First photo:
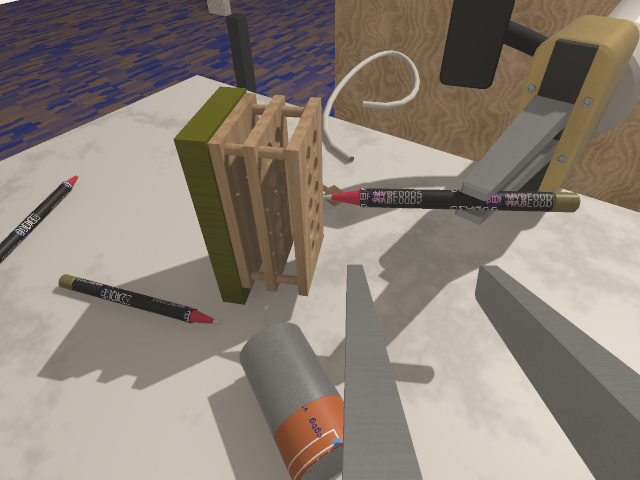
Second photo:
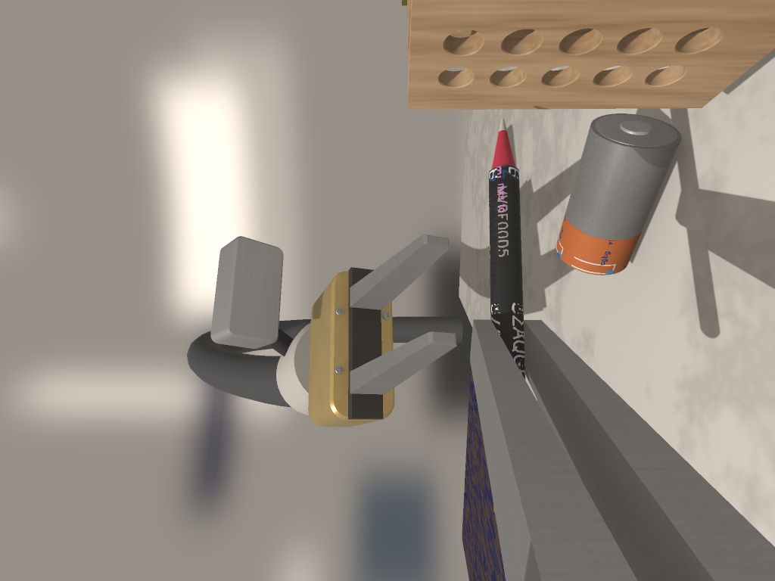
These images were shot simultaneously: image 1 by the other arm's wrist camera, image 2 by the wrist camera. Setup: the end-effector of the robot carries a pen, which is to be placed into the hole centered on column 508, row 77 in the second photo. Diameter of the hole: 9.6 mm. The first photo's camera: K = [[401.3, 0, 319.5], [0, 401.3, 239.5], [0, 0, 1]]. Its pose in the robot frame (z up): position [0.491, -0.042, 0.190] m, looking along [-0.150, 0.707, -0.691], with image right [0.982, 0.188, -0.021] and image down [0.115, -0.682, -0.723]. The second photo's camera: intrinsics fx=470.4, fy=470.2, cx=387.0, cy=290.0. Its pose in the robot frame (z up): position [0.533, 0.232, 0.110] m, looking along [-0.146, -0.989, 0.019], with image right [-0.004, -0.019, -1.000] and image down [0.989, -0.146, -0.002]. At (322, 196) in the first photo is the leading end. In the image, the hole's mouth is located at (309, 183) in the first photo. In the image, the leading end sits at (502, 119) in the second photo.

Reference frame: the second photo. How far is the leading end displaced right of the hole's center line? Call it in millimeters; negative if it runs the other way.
-2.0

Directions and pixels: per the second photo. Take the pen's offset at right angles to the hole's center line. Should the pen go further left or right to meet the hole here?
right

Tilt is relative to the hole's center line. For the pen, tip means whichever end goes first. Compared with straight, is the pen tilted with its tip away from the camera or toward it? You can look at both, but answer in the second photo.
It's tilted with its tip away from the camera.

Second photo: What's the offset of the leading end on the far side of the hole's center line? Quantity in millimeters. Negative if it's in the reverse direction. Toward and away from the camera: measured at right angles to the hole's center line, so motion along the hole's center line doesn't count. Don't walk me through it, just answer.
8.6

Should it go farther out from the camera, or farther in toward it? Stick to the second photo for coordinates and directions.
Farther in toward the camera, 8.6 mm.

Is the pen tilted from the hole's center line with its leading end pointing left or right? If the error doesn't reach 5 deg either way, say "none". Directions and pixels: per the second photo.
none
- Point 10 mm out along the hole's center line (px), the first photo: (330, 185)
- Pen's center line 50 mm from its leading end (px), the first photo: (434, 199)
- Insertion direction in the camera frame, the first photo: [-0.98, -0.12, 0.15]
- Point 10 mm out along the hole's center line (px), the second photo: (509, 111)
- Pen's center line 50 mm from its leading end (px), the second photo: (506, 283)
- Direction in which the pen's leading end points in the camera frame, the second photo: [0.04, -0.97, 0.23]
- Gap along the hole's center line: 7.8 mm
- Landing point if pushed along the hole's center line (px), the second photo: (501, 95)
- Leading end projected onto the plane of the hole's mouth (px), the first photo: (305, 195)

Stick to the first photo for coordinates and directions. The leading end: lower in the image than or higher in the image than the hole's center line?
Lower

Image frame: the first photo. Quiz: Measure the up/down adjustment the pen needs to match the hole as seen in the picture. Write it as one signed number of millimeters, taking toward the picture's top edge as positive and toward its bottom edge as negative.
+5.5 mm

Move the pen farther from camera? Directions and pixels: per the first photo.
Yes
